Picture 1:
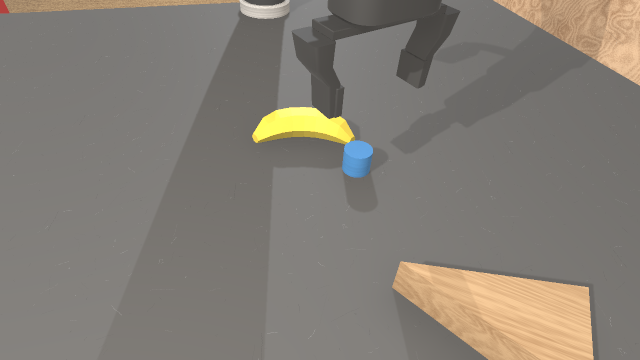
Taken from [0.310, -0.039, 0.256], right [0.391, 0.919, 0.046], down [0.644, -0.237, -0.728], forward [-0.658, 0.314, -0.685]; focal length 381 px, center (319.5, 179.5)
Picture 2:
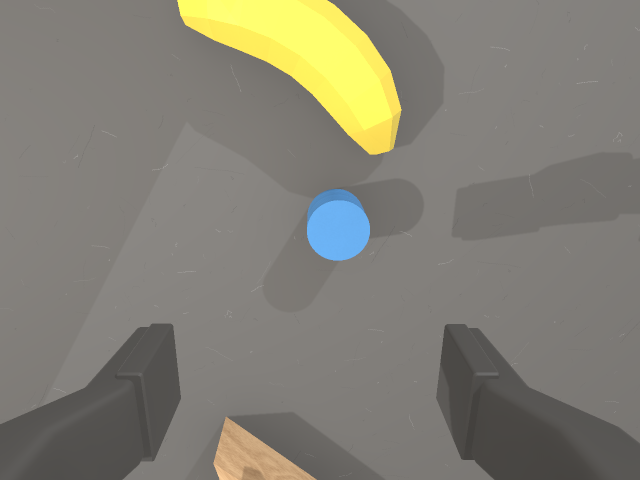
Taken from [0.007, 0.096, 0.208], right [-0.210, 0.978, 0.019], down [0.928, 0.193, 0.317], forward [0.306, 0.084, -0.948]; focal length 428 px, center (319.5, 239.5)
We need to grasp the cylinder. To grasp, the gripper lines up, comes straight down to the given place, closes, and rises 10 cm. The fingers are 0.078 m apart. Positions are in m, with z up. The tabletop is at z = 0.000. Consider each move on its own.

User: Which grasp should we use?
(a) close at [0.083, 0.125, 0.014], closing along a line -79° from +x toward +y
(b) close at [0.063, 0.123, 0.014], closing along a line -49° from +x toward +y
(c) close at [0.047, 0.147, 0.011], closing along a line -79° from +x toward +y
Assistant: (b)

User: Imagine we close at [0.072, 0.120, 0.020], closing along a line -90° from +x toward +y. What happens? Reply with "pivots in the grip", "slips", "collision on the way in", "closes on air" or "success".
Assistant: success

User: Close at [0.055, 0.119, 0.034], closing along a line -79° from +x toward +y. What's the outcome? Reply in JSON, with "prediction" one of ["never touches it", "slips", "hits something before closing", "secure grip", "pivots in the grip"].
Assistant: {"prediction": "never touches it"}

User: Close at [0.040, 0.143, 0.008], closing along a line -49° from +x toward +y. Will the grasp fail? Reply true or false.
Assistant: true

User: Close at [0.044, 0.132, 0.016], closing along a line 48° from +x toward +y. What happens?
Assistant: A finger hits the banana on the way in.
